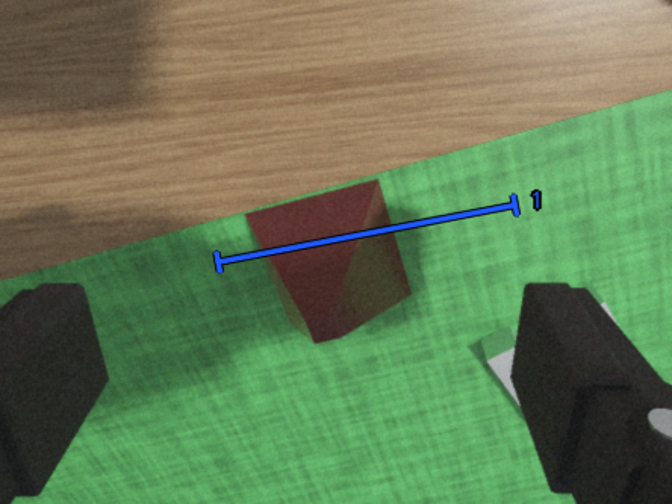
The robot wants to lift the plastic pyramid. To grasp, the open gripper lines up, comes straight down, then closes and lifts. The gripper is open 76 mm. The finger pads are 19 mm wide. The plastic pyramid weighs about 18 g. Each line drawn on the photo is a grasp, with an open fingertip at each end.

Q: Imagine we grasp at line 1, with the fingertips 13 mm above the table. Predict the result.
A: It's held firmly, and lifts cleanly.
